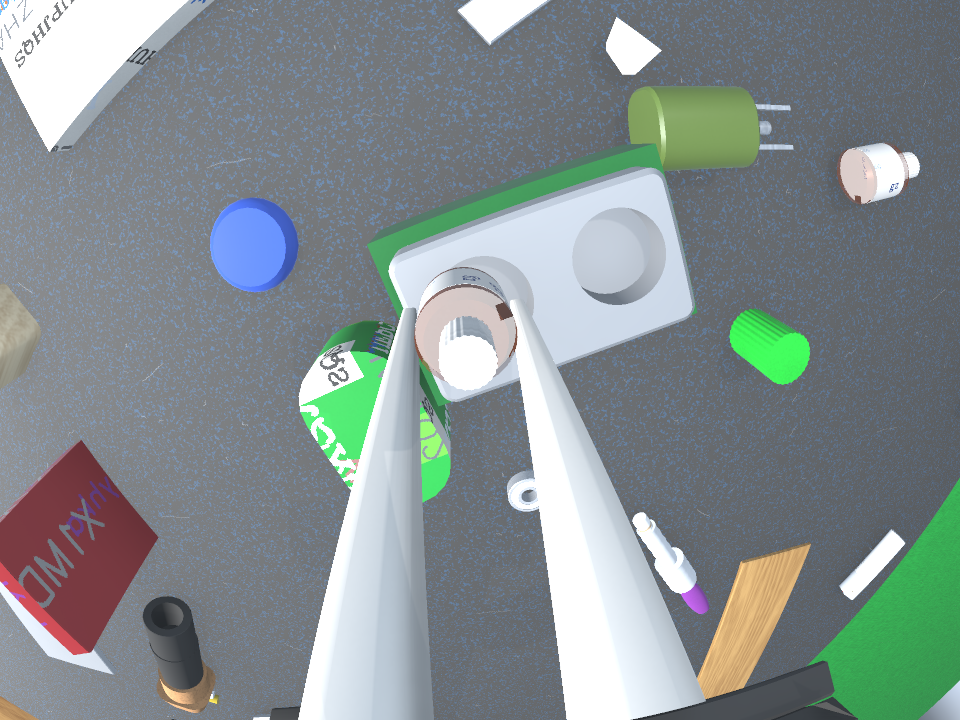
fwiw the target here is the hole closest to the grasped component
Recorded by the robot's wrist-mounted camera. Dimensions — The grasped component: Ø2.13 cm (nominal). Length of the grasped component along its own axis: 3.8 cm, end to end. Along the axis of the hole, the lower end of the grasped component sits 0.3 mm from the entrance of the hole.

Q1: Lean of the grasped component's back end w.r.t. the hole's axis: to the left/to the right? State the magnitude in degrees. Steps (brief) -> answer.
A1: Leading end at (463, 307)
30 mm back along its center line: (467, 348)
If it were straight, that would be at (467, 351)
The difference has a component of 0.5 px to the right
At about 5.19 px/mm, that's 0.5 / 5.19 = 0.1 mm
Its back end leans asin(0.1 / 30) = 0° that way
So: 0°
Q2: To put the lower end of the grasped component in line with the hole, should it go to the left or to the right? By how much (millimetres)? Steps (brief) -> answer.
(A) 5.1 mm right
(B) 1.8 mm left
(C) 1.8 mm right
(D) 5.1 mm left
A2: Leading end at (463, 307), hole at (483, 305)
Gap along the axis ≈ 0.3 mm
Pushed straight in, it lands at (463, 307)
Its miss has a component of 20.5 px to the left
Scale that way ≈ 4.02 px/mm
Offset = 20.5 / 4.02 = 5.1 mm
So: A
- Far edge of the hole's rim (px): (490, 352)
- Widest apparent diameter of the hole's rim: 101 px
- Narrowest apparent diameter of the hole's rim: 96 px
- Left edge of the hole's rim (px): (433, 313)
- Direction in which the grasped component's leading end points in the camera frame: [-0.05, -0.36, 0.93]
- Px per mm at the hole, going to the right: 4.0
